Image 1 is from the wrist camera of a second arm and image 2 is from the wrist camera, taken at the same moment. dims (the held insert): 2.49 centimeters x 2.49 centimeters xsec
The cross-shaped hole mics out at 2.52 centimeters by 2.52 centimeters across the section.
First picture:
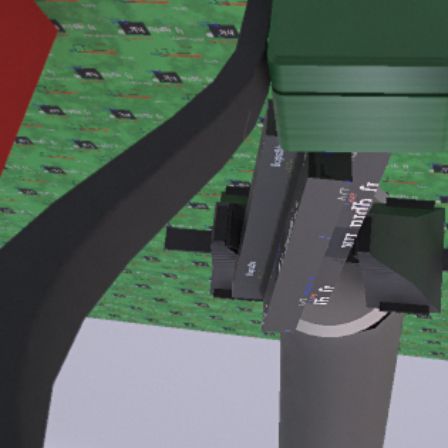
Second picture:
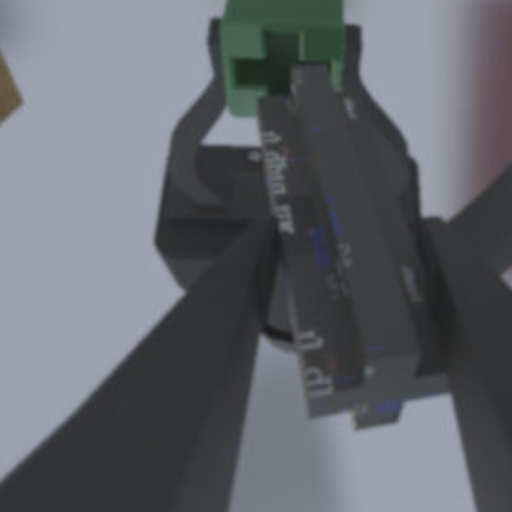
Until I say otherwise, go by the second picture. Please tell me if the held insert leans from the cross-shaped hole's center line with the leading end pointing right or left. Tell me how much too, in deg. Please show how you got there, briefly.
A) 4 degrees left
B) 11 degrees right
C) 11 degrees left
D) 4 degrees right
Leading end at [307, 107]
50 mm back along its center line: [349, 266]
If it were straight, that would be at [298, 270]
The difference has a component of 51.1 px right
At about 5.17 px/mm, that's 51.1 / 5.17 = 9.9 mm
Its back end leans asin(9.9 / 50) = 11° that way, so its leading end points left
So: C
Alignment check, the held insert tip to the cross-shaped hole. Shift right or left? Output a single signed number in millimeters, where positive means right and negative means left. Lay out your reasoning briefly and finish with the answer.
Leading end at [307, 107], cross-shaped hole at [283, 75]
Gap along the axis ≈ 11.0 mm
Pushed straight in, it lands at [308, 80]
Its miss has a component of 25.6 px right
Scale that way ≈ 3.85 px/mm
Offset = 25.6 / 3.85 = 6.6 mm
So: -6.6
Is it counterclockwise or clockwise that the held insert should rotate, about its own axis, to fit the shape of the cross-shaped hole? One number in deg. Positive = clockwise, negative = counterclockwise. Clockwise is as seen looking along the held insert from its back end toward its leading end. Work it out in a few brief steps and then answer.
Across its leading end, its midline runs from [256, 110] to [355, 103]
Matched to the cross-shaped hole, that would run from [256, 111] to [355, 103]
So it's rolled about 1° clockwise
So: -1
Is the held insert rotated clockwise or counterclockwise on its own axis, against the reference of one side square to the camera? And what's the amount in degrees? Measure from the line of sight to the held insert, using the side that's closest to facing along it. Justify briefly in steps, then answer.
Across its leading end, its midline runs from [256, 110] to [355, 103]
Square to the camera, that would run from [258, 119] to [355, 94]
So it's rolled about 14° clockwise
So: clockwise, 14 degrees
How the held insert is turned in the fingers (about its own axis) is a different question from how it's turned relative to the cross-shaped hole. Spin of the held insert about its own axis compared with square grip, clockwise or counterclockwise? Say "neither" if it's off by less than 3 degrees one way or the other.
clockwise
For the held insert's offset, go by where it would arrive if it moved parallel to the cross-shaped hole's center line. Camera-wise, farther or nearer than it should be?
Farther
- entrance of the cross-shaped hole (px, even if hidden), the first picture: [365, 84]
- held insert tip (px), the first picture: [331, 123]
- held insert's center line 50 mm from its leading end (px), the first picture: [294, 239]
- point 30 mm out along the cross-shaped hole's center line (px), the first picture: [364, 170]
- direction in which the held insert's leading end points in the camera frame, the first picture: [0.19, -0.62, -0.76]
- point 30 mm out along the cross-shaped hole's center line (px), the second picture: [274, 154]
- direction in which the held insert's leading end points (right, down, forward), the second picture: [-0.22, -0.70, 0.68]
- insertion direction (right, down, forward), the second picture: [-0.02, -0.72, 0.70]
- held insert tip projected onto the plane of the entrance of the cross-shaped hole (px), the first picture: [329, 89]
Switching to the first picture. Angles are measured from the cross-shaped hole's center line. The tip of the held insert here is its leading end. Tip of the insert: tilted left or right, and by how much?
Right by 11°
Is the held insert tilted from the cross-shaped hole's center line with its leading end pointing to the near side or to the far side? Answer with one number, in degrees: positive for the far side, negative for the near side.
-1
